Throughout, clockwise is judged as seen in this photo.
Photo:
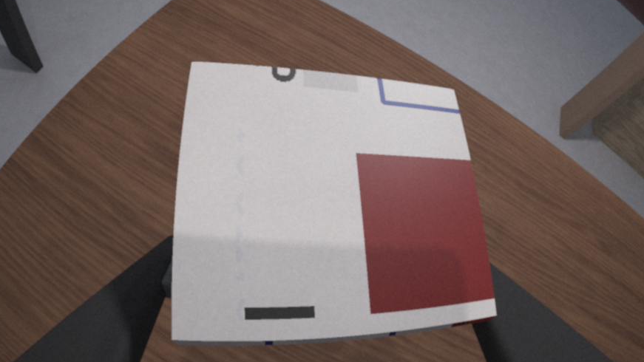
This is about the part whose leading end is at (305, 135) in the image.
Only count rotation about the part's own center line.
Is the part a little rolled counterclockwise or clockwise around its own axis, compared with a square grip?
clockwise

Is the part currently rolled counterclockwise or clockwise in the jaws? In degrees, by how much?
clockwise, 13 degrees
